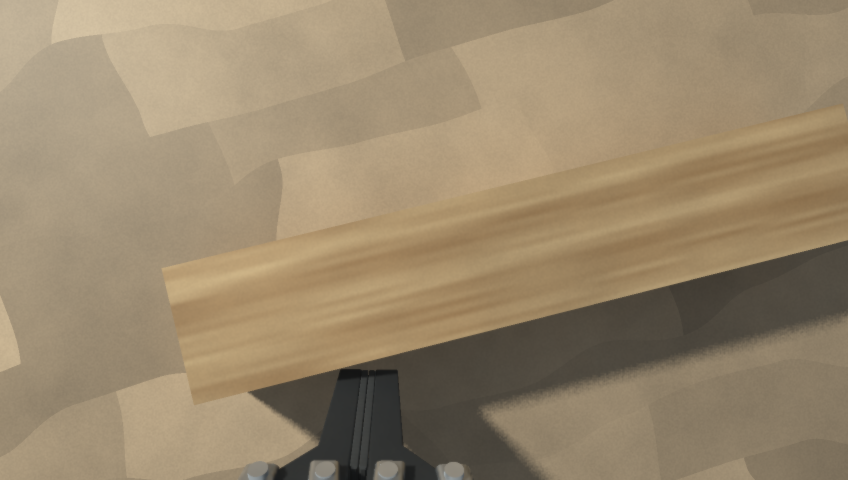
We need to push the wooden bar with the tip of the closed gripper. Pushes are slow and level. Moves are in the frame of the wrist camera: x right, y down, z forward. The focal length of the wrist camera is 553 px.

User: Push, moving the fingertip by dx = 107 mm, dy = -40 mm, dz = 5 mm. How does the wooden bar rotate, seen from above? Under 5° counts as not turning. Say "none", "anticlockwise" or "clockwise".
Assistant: none

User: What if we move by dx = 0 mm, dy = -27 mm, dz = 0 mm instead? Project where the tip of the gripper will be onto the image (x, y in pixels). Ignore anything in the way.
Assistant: [369, 303]

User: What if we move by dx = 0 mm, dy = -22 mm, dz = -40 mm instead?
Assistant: [352, 348]

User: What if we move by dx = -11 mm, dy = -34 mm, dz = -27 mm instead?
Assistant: [316, 287]
